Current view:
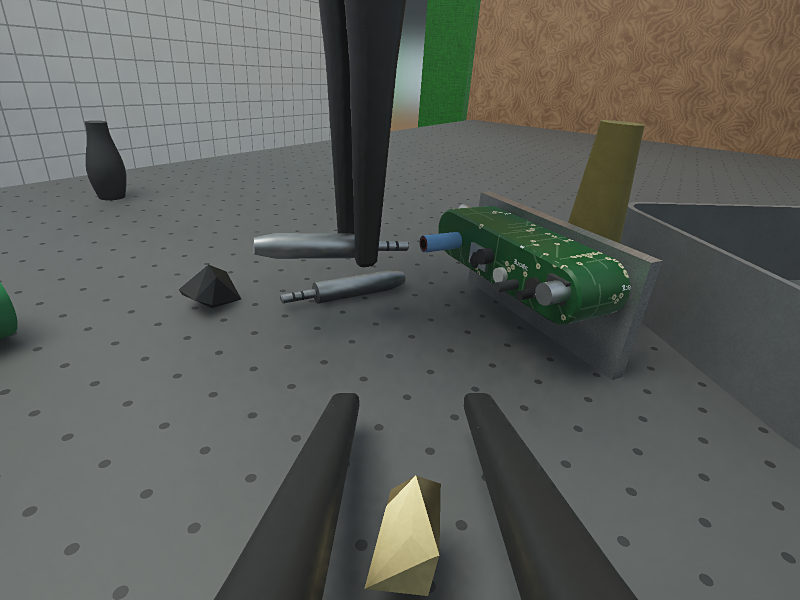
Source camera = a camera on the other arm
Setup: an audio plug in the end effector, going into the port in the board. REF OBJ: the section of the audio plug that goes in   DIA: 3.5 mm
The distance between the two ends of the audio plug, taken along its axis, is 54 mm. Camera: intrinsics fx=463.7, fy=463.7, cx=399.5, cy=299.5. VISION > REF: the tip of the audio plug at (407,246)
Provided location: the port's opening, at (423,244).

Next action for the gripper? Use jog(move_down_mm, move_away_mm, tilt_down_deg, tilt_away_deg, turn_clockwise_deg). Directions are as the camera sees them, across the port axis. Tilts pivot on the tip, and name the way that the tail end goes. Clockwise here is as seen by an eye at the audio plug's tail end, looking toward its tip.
jog(0.0, 0.1, 6, -6, 0)
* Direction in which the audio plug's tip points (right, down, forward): [0.93, -0.04, 0.35]
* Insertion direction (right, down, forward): [0.89, -0.16, 0.44]
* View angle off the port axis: 60 degrees
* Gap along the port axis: 7 mm
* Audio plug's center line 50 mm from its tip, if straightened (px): (269,262)
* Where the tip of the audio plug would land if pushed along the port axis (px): (423,244)
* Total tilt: 9 degrees
